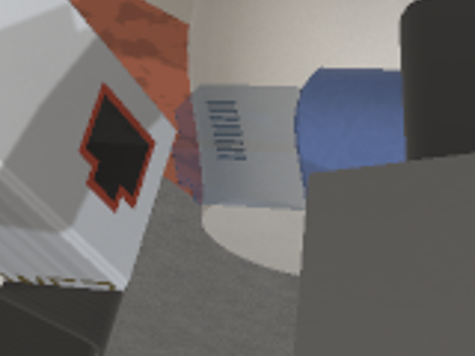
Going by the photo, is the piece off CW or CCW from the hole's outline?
It's off 33° CW.
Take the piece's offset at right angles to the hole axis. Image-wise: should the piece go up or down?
Down
